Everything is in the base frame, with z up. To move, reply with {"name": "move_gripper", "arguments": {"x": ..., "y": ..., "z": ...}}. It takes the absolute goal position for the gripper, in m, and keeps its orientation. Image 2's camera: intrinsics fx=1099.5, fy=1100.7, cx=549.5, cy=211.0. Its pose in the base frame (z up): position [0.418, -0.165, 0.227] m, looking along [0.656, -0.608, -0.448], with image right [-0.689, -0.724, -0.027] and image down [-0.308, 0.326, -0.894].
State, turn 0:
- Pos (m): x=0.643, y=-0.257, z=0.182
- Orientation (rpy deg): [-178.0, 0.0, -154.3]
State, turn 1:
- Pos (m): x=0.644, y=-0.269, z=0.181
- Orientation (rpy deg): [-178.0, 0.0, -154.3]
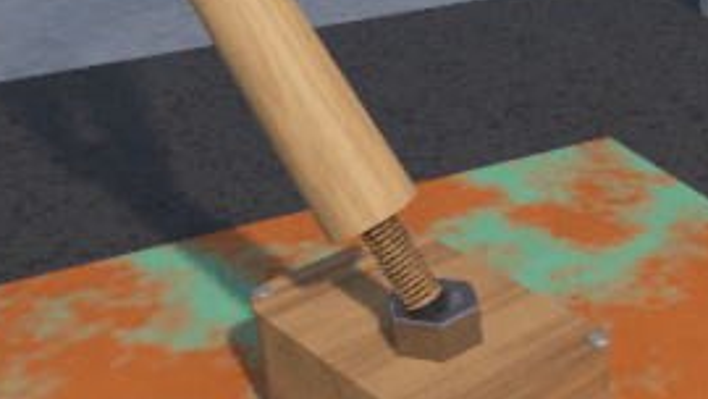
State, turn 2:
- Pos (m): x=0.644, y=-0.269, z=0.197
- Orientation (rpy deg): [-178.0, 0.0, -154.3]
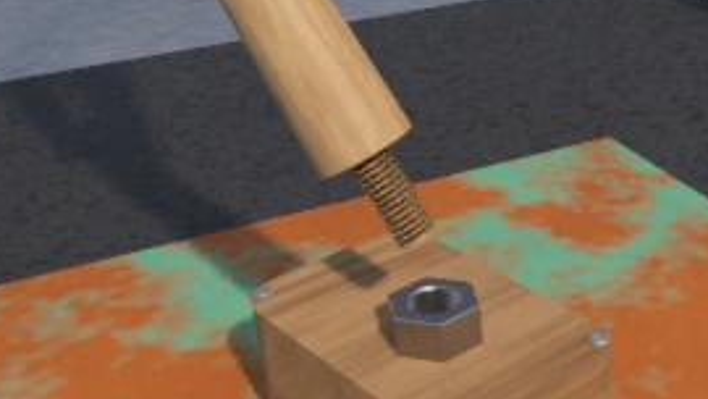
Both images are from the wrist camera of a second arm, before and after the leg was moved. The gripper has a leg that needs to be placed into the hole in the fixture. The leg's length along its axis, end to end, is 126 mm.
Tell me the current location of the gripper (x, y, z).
x=0.644, y=-0.269, z=0.197
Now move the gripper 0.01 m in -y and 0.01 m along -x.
{"name": "move_gripper", "arguments": {"x": 0.634, "y": -0.279, "z": 0.197}}
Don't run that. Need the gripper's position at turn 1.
x=0.644, y=-0.269, z=0.181
